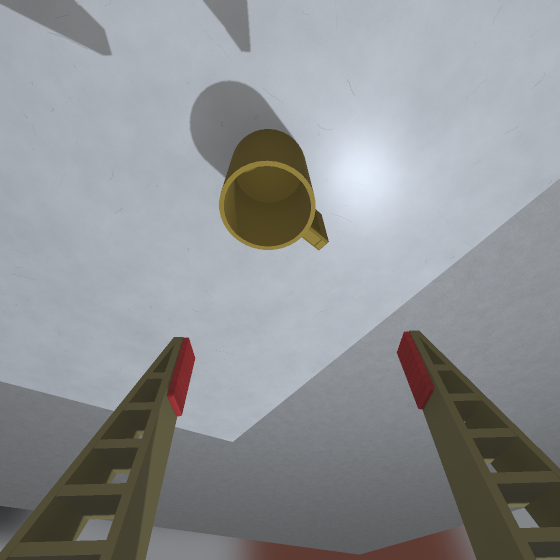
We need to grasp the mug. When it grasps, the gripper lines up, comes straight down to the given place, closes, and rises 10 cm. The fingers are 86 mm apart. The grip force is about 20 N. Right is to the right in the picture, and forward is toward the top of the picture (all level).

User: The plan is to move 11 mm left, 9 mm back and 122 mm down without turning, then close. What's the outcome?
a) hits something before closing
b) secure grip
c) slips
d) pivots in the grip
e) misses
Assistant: e
